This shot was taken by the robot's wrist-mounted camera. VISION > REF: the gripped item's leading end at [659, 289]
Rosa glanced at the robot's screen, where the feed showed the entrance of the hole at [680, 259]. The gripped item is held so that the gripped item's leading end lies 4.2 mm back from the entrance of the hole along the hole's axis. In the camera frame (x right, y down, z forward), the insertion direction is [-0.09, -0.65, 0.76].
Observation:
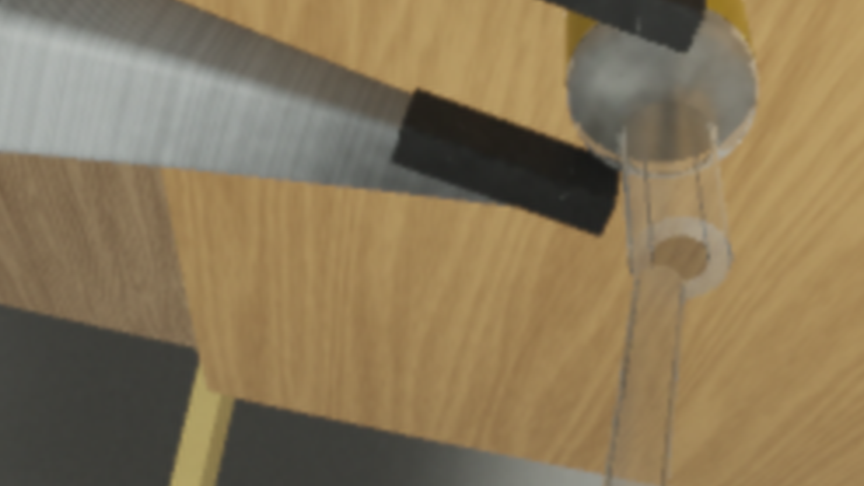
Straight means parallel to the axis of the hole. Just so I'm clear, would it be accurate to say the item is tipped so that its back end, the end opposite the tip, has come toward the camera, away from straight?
Yes
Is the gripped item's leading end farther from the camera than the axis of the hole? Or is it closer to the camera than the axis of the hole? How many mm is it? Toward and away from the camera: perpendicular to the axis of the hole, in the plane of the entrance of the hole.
1.8 mm farther
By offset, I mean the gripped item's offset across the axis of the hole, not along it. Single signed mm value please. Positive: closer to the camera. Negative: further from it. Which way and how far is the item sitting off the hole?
-1.8
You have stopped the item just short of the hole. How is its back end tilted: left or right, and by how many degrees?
Left, 6°
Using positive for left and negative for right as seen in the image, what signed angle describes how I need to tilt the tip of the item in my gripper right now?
6°
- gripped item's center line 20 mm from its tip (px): [650, 359]
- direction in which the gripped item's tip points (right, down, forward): [0.02, -0.49, 0.87]
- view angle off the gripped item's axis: 29 degrees
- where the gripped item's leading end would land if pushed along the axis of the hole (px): [657, 271]
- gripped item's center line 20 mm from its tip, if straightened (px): [667, 382]
